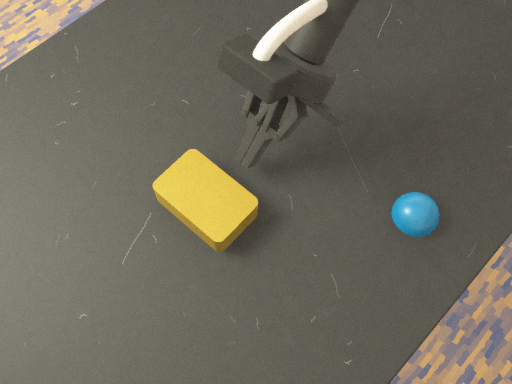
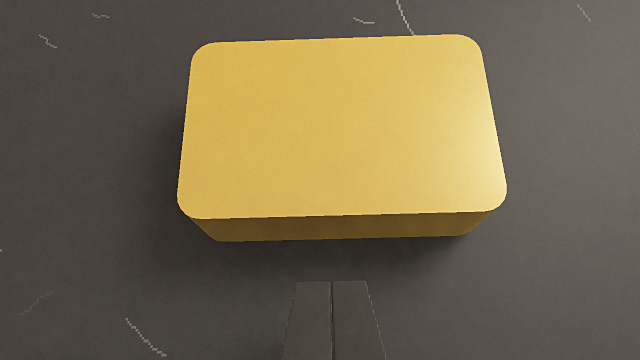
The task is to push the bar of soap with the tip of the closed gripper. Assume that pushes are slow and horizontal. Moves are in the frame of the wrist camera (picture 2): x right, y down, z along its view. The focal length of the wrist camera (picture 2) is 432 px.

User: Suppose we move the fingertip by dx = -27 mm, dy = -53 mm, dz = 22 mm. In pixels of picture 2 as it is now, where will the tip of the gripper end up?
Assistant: (244, 118)

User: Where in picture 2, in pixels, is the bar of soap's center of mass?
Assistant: (337, 139)

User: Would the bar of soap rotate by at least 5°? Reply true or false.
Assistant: true
